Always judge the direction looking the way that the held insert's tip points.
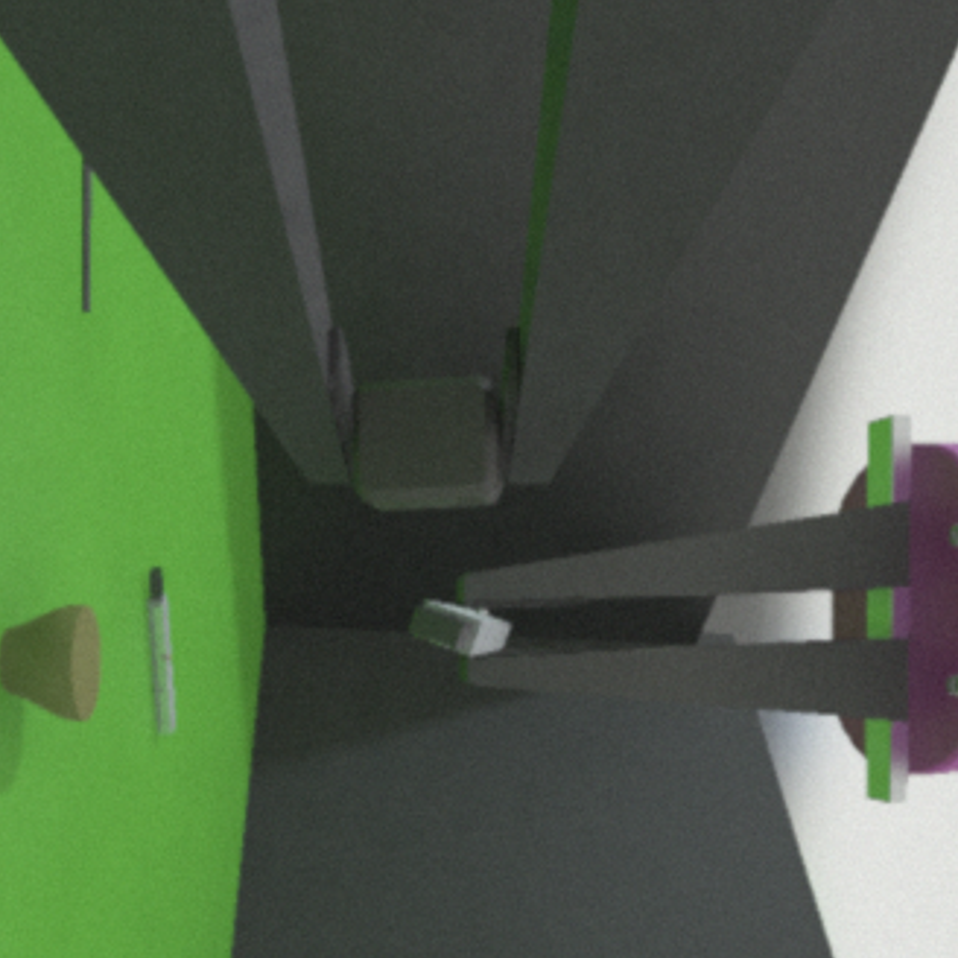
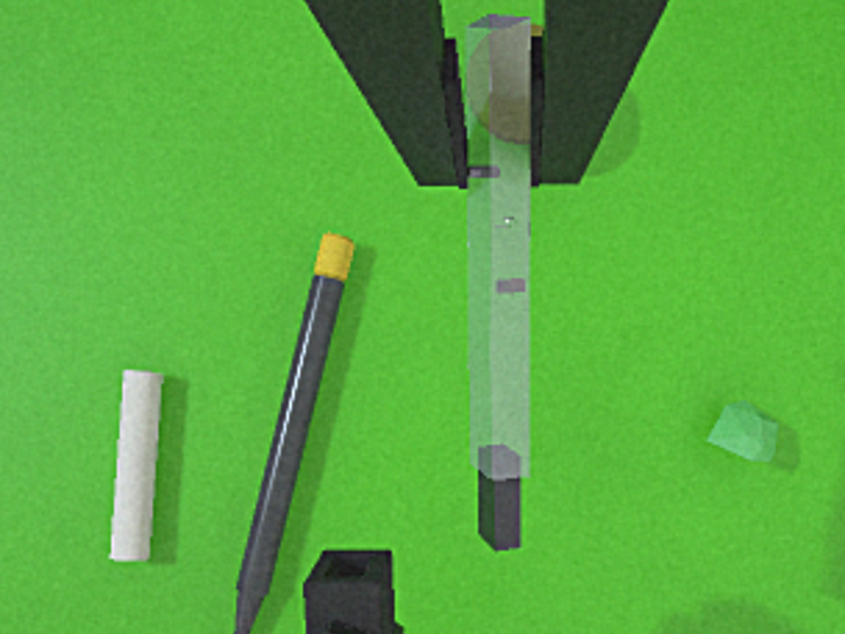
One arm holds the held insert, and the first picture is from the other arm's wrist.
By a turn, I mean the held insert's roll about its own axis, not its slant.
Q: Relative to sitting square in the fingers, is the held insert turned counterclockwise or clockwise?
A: Counterclockwise
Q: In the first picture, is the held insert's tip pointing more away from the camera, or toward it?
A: Toward
